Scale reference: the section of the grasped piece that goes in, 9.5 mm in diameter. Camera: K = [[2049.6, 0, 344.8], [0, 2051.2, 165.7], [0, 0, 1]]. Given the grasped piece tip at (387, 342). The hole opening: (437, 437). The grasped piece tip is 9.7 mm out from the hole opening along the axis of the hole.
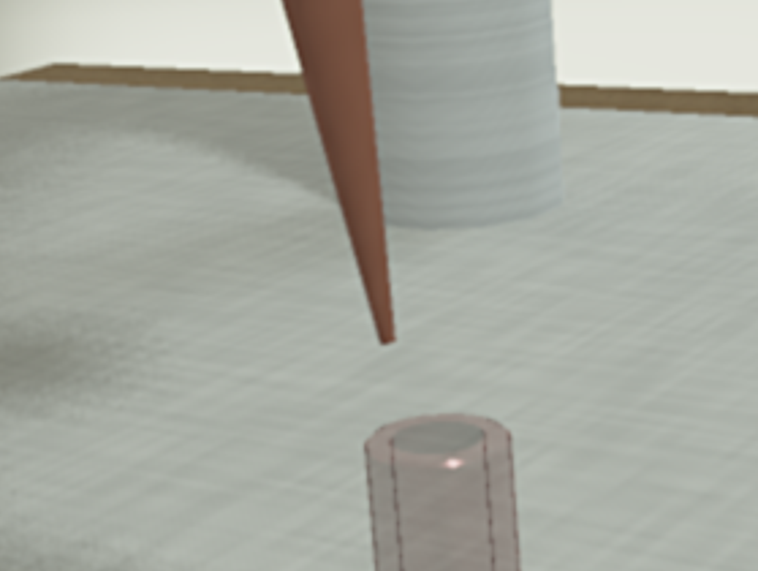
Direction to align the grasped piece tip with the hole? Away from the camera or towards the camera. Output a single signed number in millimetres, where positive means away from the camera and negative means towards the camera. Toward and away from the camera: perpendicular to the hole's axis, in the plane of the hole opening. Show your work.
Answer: Leading end at (387, 342), hole at (437, 437)
Gap along the axis ≈ 9.7 mm
Pushed straight in, it lands at (394, 425)
Its miss has a component of 14.8 px away from the camera
Scale that way ≈ 3.13 px/mm
Offset = 14.8 / 3.13 = 4.7 mm
So: -4.7
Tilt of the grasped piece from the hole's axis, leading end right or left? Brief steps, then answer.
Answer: Leading end at (387, 342)
30 mm back along its center line: (337, 77)
If it were straight, that would be at (365, 73)
The difference has a component of 28.9 px left
At about 9.36 px/mm, that's 28.9 / 9.36 = 3.1 mm
Its back end leans asin(3.1 / 30) = 6° that way, so its leading end points right
So: right
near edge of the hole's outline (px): (439, 454)
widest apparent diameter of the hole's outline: 95 px
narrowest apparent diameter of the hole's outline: 33 px
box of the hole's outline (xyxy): [390, 421, 484, 454]
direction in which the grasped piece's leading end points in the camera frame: [0.19, 0.96, 0.21]
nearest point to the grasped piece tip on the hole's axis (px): (430, 352)
